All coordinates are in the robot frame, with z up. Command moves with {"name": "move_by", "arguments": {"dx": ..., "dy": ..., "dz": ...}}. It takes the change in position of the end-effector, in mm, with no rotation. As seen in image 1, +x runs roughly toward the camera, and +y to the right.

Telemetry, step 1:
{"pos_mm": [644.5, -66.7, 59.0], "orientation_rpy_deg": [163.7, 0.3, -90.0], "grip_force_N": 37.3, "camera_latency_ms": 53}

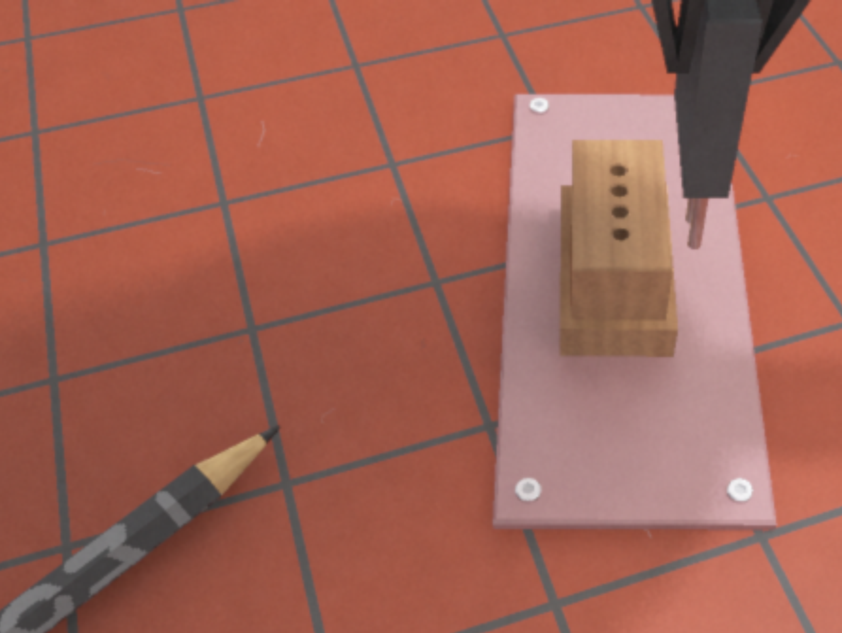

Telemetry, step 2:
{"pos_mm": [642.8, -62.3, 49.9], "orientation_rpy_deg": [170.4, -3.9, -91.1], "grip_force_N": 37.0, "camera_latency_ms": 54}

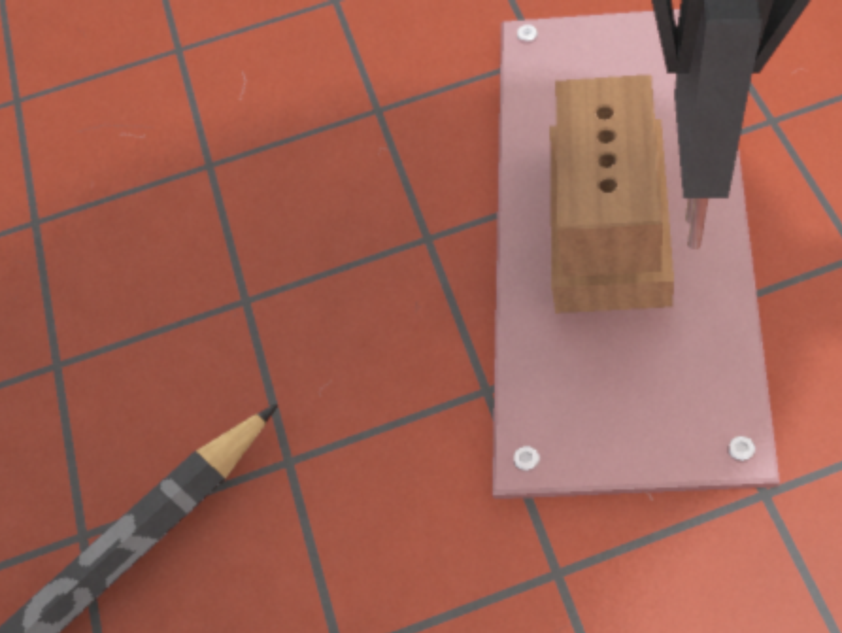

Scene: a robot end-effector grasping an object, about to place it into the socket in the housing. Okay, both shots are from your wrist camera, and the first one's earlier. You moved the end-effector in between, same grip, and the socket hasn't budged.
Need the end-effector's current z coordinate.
49.9

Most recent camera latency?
54 ms

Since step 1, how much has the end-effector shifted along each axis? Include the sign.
[-1.7, 4.4, -9.1]
